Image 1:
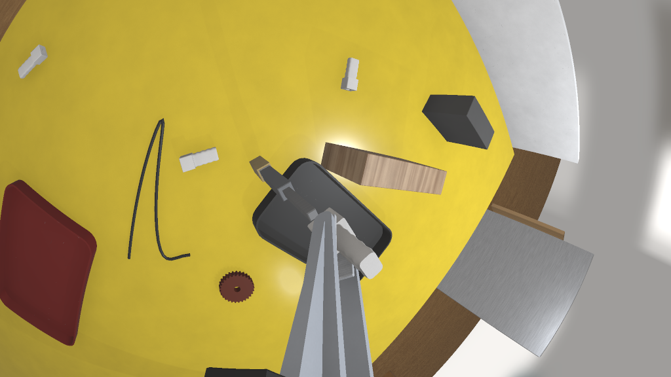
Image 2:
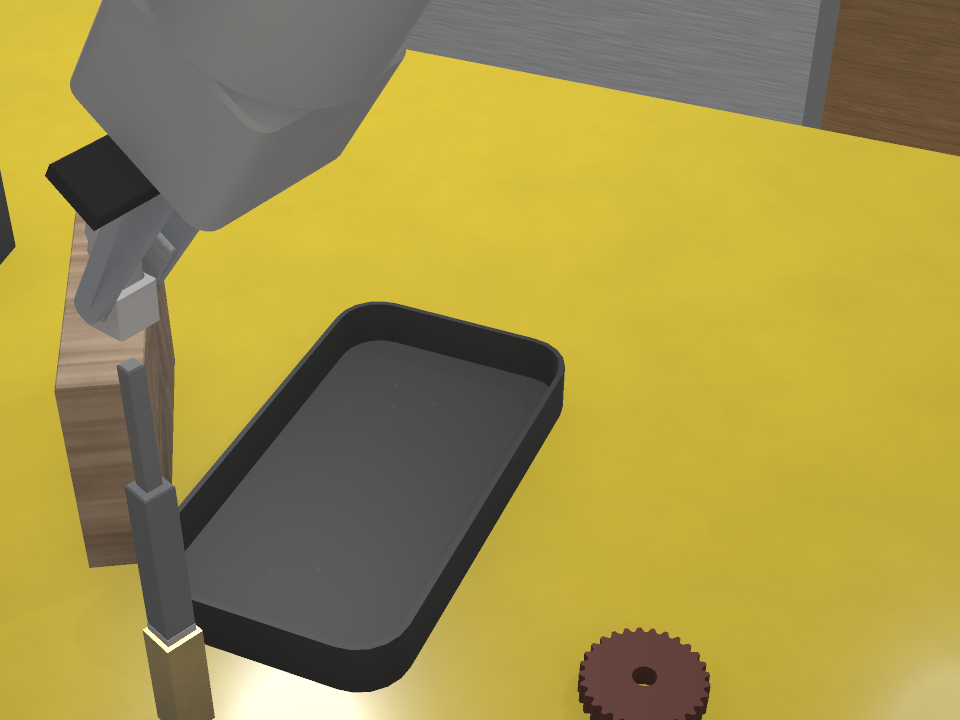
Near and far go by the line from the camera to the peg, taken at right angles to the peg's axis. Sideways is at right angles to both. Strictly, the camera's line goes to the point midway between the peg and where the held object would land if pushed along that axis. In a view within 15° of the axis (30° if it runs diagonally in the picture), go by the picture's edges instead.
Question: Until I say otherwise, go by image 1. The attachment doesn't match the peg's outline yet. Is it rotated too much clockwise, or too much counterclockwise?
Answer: It's rotated too much counterclockwise.
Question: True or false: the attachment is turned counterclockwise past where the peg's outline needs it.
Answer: True
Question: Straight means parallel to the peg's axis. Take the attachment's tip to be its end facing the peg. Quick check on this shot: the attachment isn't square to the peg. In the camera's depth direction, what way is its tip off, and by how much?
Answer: Toward the camera, 2°
